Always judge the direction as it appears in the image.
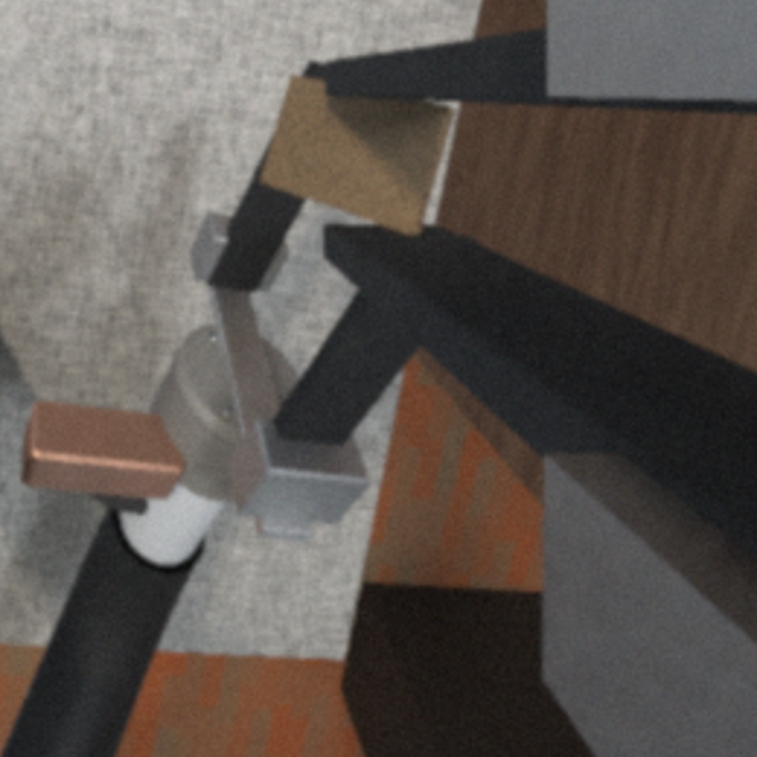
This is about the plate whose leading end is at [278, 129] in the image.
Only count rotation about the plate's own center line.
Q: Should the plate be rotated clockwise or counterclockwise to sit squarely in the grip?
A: Counterclockwise
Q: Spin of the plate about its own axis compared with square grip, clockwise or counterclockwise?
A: Clockwise
